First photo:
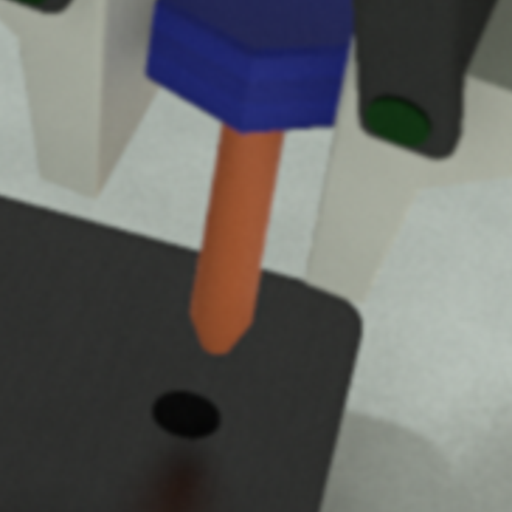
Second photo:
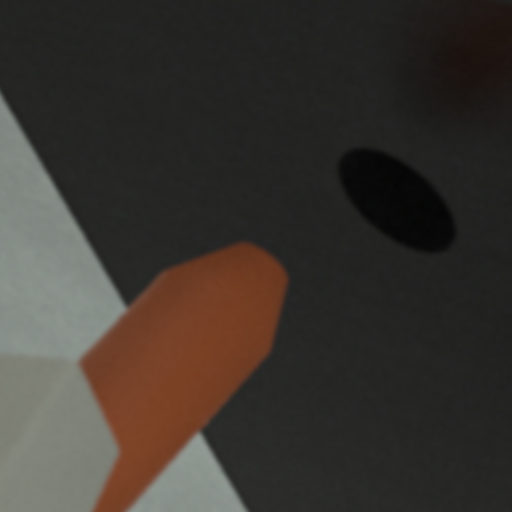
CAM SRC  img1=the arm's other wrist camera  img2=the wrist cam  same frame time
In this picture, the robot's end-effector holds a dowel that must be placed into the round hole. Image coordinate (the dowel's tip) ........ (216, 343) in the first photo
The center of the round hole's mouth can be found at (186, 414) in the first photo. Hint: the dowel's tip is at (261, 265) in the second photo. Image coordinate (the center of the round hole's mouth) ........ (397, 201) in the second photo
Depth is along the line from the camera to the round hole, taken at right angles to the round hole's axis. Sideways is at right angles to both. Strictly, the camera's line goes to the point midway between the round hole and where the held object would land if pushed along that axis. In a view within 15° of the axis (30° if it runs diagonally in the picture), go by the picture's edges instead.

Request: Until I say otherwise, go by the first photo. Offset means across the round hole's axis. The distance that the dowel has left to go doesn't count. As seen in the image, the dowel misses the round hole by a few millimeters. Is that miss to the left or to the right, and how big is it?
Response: To the right, 1 mm
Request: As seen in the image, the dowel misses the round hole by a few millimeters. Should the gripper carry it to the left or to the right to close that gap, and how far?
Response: To the left, 1 mm
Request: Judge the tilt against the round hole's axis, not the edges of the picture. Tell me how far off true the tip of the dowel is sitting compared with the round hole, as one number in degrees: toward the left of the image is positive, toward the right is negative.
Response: -3°
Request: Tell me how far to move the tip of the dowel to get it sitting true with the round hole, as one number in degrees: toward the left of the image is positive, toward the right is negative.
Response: 3°
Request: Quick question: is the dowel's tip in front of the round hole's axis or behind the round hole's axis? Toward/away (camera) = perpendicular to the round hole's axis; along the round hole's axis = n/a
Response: behind
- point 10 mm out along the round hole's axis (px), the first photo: (207, 324)
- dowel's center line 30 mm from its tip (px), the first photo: (267, 43)
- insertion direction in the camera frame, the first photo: [-0.20, 0.85, 0.50]
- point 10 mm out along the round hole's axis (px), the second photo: (260, 343)
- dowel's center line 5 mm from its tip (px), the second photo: (188, 343)
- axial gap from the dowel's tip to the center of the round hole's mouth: 7 mm
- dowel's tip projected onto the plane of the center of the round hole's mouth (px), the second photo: (350, 175)
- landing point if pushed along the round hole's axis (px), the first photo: (202, 401)
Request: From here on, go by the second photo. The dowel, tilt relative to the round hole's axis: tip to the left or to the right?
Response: left
